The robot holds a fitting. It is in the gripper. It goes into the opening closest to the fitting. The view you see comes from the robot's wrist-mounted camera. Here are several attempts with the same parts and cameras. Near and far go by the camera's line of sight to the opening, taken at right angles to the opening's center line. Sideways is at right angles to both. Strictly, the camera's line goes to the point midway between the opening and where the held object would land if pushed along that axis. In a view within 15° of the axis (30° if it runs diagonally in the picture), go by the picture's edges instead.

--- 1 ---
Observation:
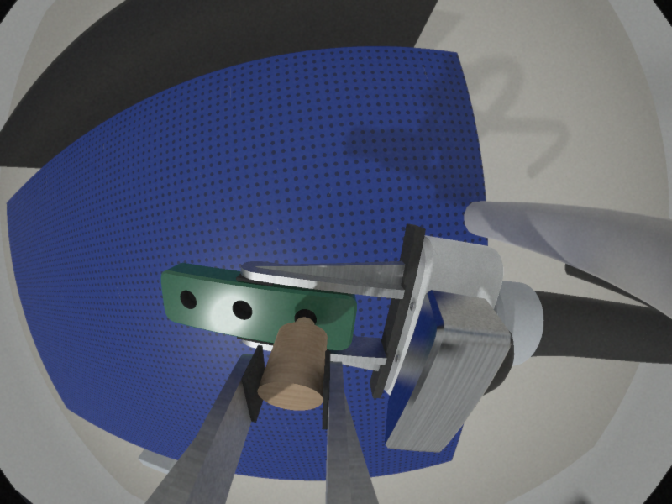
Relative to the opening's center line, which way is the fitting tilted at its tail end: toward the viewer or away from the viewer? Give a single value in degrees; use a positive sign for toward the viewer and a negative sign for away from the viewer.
-0.4
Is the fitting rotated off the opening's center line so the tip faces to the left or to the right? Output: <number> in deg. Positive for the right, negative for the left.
-0.1

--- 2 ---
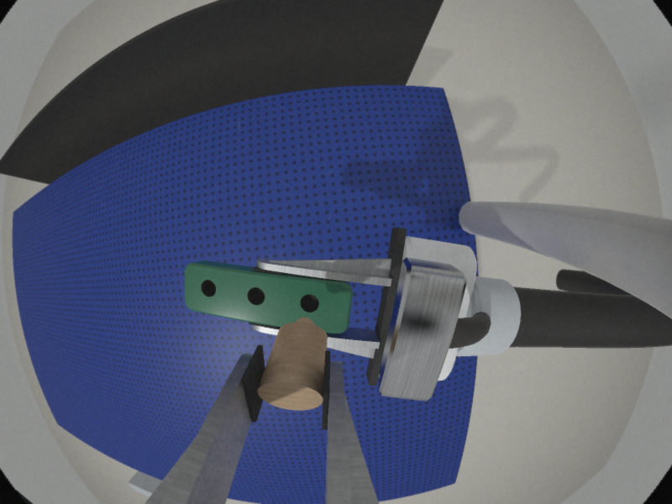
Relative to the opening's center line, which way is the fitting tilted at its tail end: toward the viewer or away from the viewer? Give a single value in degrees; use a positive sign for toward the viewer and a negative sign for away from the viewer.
-8.8

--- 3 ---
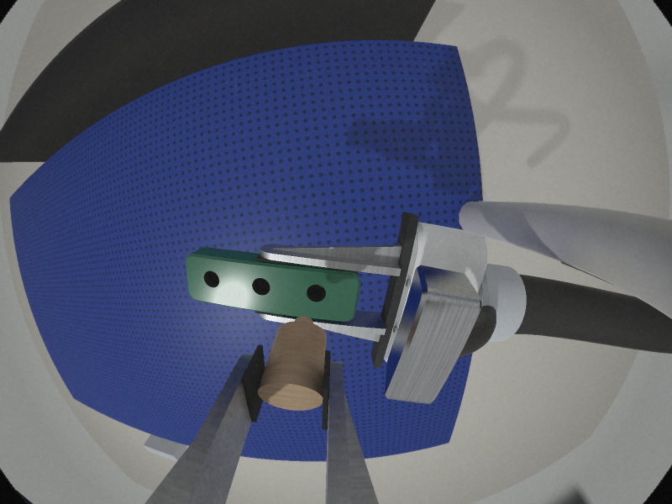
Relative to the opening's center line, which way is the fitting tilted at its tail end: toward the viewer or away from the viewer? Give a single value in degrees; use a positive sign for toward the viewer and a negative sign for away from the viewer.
1.6
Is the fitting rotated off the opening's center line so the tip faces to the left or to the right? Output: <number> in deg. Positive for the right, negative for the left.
-0.4

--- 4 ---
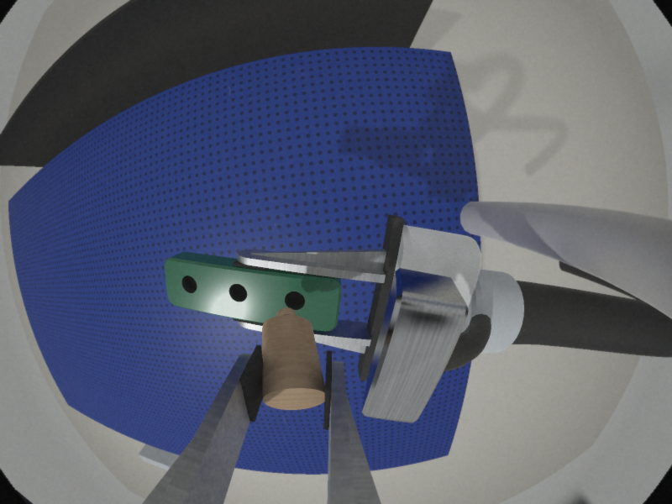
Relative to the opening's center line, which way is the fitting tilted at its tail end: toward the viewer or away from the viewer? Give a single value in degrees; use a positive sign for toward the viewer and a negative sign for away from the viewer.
-4.4
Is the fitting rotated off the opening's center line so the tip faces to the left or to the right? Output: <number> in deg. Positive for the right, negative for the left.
-14.8

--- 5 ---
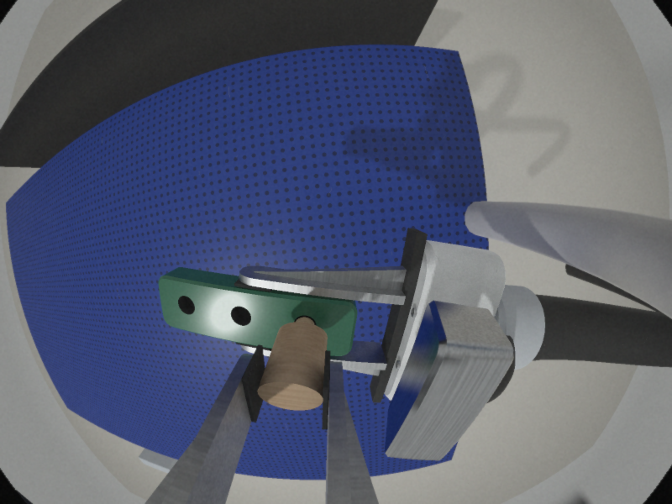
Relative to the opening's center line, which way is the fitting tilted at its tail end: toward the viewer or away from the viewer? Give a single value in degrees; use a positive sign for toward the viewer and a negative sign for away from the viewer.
0.0
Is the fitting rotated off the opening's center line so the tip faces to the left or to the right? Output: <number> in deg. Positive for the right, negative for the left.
0.0

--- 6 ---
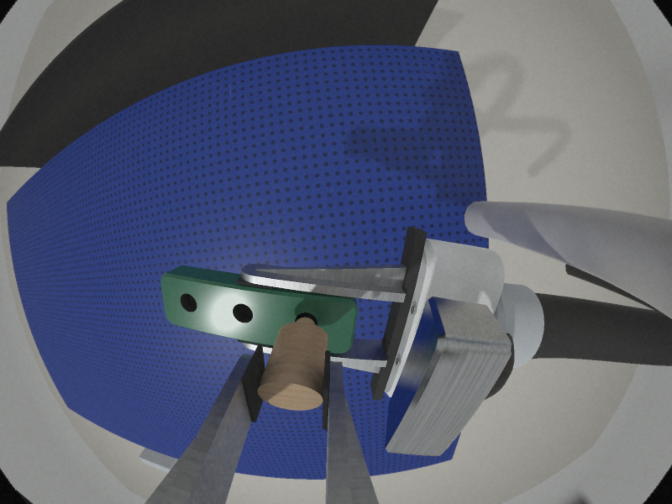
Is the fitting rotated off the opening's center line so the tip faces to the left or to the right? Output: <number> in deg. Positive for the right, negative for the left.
0.4

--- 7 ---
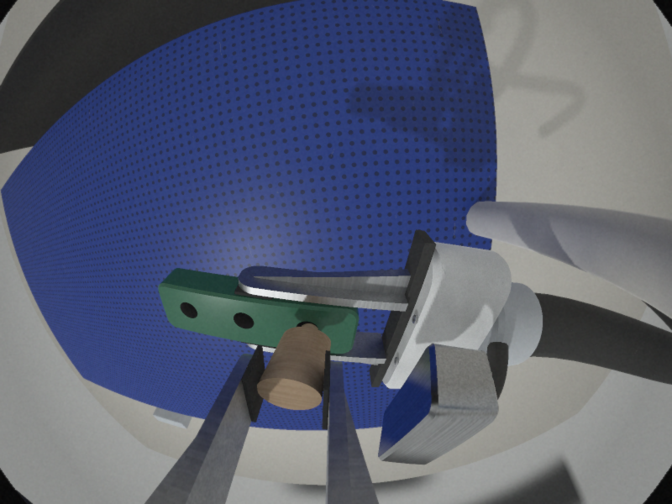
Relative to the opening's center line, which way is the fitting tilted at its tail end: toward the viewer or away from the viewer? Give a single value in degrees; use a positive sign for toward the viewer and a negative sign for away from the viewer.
18.2
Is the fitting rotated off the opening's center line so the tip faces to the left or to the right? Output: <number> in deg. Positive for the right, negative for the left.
5.2

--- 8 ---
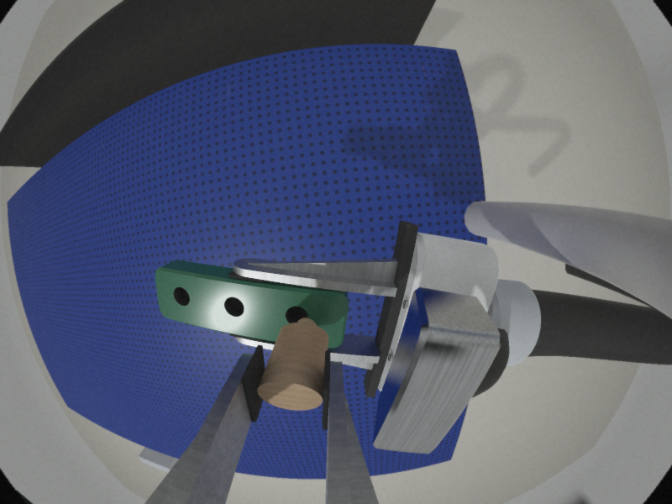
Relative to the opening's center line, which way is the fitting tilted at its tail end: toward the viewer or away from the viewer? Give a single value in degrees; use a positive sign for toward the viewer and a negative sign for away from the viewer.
0.1
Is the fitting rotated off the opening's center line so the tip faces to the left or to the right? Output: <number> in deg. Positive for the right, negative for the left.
0.8
